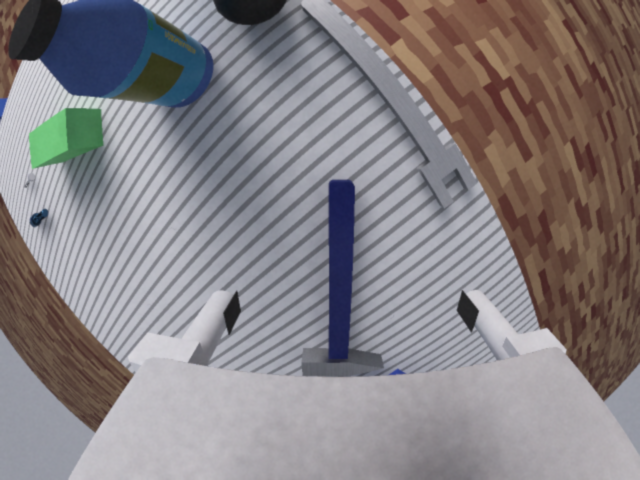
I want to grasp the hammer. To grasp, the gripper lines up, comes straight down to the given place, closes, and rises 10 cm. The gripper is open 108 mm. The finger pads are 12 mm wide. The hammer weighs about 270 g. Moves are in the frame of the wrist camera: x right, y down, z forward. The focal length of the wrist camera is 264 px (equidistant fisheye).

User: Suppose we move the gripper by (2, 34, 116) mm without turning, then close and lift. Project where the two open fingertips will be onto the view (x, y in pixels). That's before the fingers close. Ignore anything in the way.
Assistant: (280, 308) and (397, 309)

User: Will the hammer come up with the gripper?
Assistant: Yes
